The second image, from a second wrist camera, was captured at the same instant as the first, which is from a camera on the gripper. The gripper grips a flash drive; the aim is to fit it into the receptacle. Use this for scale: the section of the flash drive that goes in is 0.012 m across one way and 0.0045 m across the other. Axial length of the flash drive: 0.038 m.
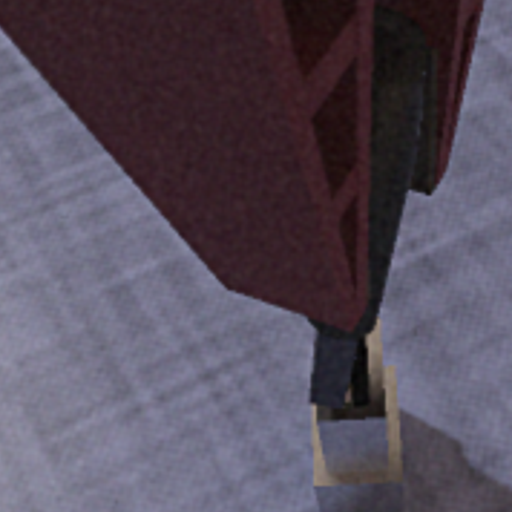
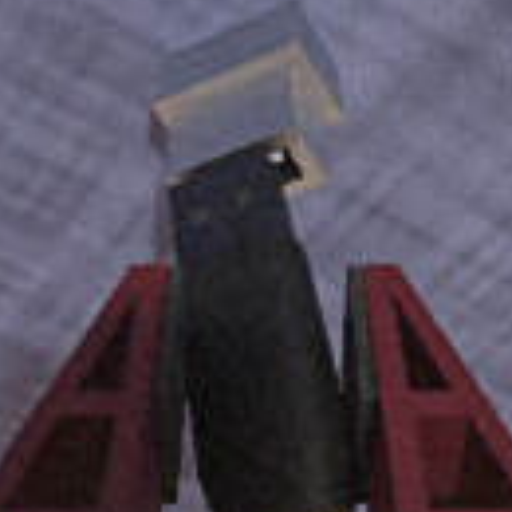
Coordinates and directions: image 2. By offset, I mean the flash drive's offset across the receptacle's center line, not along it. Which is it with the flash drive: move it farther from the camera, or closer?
Move it farther from the camera, 1.5 mm.
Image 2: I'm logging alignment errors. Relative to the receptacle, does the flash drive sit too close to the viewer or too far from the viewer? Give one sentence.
It sits too close to the viewer.
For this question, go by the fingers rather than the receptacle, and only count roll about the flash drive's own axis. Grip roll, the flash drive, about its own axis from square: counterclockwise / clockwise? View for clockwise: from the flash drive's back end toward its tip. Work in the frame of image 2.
counterclockwise
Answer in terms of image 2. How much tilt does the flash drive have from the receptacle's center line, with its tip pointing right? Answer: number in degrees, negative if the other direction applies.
-11
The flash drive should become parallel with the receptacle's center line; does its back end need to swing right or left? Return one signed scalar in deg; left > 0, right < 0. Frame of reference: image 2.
+11
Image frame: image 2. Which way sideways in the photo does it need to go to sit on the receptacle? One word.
right
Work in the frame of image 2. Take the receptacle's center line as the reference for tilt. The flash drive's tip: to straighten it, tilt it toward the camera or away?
Away, by 9°.
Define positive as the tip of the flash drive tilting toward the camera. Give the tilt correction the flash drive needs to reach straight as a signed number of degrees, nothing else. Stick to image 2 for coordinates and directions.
-9
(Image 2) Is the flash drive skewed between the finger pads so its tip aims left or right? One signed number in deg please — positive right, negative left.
-10
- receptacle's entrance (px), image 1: [349, 367]
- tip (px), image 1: [328, 372]
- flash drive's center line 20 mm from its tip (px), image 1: [352, 236]
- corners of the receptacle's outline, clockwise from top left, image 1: [328, 330], [366, 328], [370, 406], [331, 408]
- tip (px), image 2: [223, 176]
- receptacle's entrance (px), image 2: [246, 180]
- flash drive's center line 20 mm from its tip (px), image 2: [253, 336]
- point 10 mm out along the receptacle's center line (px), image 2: [244, 244]
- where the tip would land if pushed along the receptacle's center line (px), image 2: [223, 169]
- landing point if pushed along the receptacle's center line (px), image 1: [329, 377]
